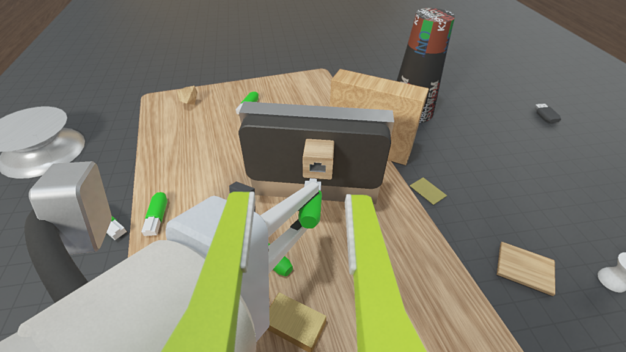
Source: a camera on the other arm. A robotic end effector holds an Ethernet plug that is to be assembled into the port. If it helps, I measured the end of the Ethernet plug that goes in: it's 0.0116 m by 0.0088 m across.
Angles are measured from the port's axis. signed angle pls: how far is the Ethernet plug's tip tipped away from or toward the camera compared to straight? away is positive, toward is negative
+17°
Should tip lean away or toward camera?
toward
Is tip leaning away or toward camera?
away
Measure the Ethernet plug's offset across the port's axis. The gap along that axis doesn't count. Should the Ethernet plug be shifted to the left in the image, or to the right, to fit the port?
It should be shifted to the right.
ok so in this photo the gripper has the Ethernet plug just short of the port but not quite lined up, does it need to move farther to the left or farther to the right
farther to the right
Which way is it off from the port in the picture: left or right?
Left
